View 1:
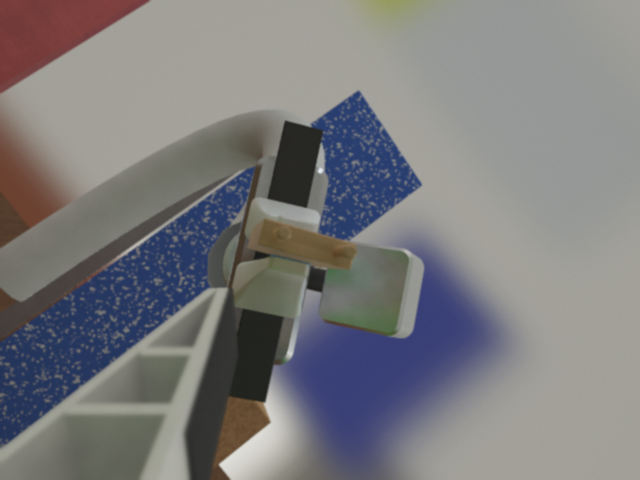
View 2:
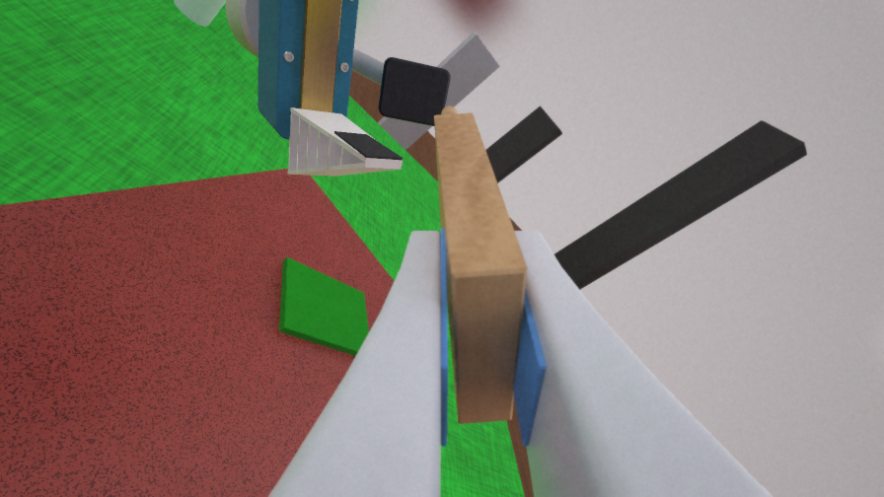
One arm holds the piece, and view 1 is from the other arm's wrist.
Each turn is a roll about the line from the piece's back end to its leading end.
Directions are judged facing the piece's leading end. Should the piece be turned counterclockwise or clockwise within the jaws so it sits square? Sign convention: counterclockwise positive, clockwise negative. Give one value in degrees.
3
